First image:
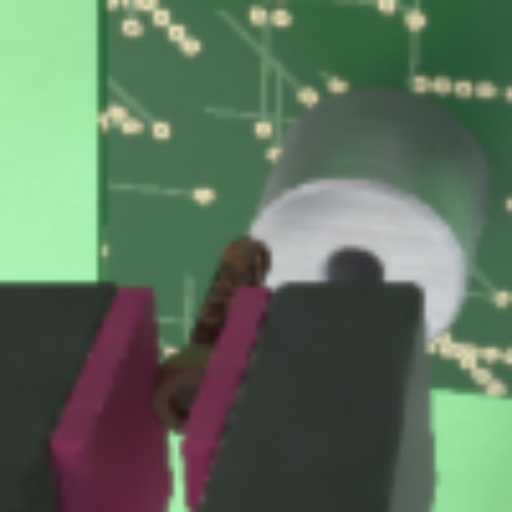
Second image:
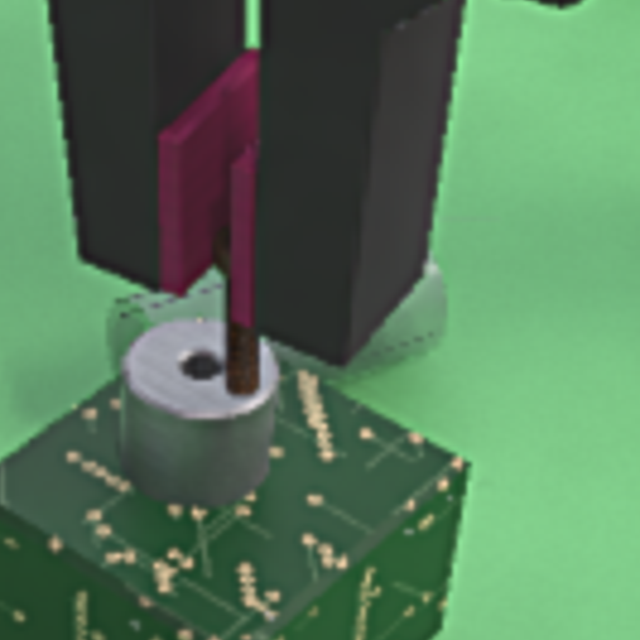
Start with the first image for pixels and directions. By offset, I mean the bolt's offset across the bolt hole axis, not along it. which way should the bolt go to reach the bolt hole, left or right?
right

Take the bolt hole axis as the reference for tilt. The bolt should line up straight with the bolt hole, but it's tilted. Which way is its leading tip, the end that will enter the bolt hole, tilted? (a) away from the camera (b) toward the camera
a

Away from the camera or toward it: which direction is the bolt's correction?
Away from the camera.

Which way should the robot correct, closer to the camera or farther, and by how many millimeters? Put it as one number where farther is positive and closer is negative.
+1 mm

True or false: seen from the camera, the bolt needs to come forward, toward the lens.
False
